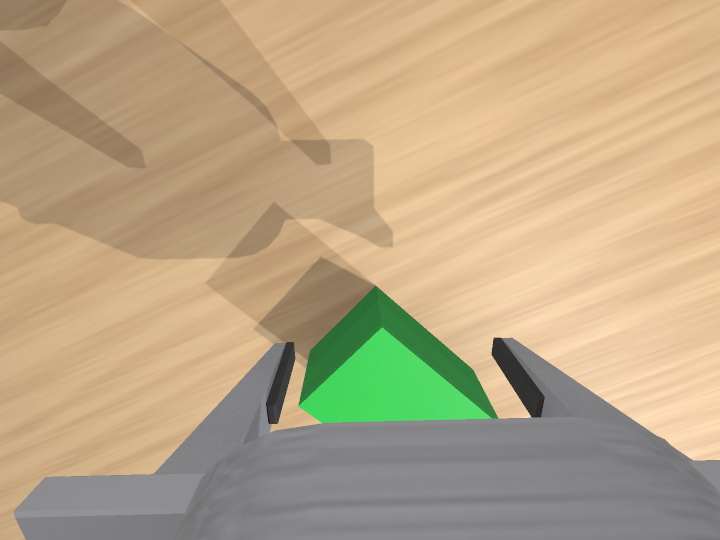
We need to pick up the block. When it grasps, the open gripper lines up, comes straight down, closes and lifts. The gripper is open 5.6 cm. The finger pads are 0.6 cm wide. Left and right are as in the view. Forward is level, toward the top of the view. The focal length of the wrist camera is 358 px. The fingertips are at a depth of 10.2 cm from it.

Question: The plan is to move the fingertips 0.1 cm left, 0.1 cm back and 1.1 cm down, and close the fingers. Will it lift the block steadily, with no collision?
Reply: No

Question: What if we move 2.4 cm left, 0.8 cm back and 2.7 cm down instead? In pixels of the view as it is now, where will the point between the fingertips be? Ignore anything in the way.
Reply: (320, 327)

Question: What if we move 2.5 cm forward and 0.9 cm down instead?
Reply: (393, 256)

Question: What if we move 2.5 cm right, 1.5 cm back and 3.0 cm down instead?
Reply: (450, 339)
